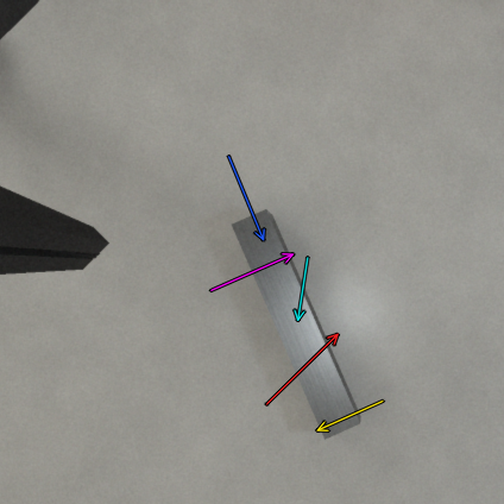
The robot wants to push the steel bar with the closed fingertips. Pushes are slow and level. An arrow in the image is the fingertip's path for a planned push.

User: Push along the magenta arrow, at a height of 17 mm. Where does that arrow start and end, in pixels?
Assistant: From (211, 290) to (292, 254)

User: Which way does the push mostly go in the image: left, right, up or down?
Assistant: right

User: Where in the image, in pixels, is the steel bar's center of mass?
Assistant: (297, 322)

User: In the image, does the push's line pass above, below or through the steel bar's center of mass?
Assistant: Above it

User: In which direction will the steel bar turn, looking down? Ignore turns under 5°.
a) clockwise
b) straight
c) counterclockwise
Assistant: a
